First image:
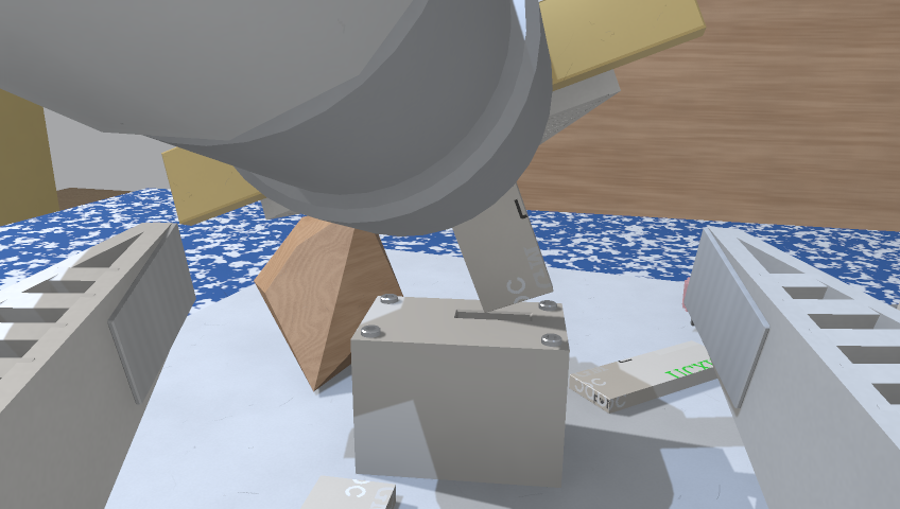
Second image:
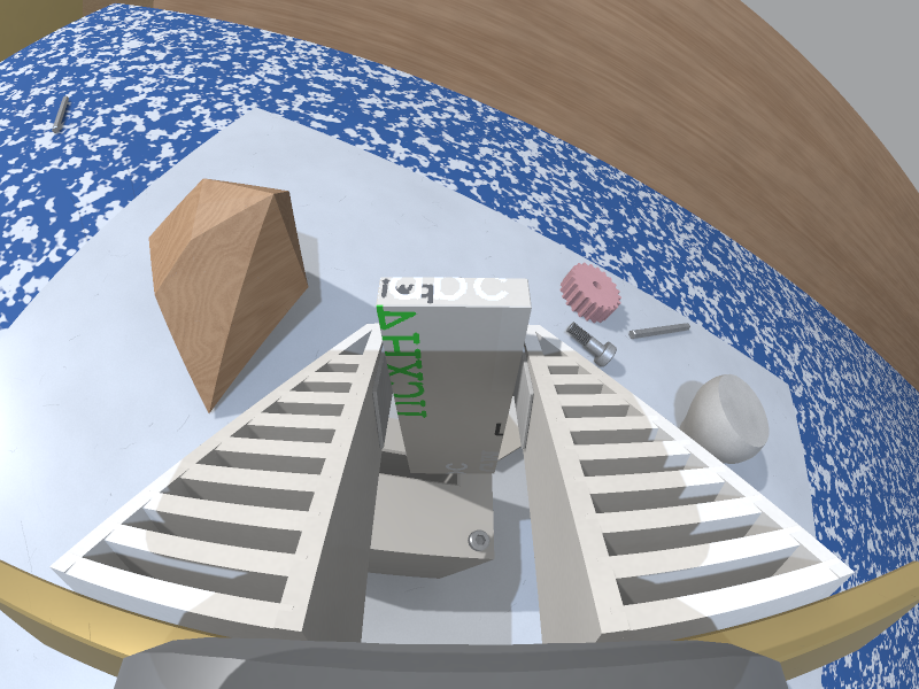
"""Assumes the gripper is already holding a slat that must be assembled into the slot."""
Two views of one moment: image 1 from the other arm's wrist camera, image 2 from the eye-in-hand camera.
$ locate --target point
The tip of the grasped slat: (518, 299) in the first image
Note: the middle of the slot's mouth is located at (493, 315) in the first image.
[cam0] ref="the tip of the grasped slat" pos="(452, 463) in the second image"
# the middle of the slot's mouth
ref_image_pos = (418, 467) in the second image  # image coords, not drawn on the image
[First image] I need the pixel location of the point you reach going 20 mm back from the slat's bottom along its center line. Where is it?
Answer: (500, 248)

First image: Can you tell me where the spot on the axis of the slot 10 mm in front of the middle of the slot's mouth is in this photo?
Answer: (494, 288)

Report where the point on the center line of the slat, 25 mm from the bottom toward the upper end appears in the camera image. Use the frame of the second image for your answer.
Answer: (452, 428)

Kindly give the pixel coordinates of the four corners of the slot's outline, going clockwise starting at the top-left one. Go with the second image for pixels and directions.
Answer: (378, 449), (458, 462), (458, 483), (376, 471)

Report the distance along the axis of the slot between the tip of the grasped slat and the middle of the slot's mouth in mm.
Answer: 6.3 mm

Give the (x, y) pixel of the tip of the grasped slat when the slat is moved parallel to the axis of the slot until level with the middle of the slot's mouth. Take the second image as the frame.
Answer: (445, 470)

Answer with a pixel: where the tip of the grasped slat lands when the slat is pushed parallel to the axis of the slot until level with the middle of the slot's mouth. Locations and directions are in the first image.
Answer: (518, 316)

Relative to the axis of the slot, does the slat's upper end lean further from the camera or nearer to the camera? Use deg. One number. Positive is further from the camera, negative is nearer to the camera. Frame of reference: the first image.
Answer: 0.0

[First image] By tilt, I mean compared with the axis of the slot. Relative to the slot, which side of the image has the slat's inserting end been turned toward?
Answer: Right

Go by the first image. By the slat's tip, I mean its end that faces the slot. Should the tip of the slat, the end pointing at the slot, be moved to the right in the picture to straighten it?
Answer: No

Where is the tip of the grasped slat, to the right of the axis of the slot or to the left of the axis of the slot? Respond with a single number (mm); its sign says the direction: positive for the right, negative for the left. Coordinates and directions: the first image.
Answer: 8.8

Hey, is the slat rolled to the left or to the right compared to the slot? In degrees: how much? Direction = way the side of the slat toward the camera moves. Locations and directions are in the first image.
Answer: 0.0 degrees
